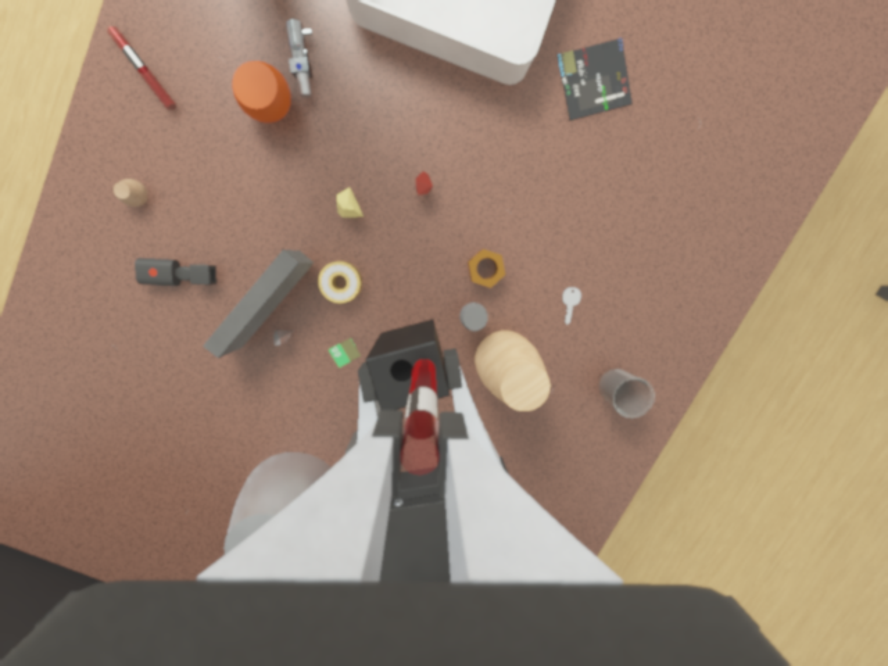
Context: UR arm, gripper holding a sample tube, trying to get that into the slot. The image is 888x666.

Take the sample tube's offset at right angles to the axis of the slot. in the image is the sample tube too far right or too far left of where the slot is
too far right
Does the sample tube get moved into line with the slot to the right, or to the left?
left
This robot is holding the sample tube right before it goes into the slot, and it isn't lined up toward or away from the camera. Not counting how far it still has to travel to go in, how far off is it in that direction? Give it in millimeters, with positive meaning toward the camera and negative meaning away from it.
+2.6 mm
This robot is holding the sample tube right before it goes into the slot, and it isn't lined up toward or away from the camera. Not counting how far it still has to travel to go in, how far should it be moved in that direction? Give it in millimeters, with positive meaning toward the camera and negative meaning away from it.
-2.6 mm
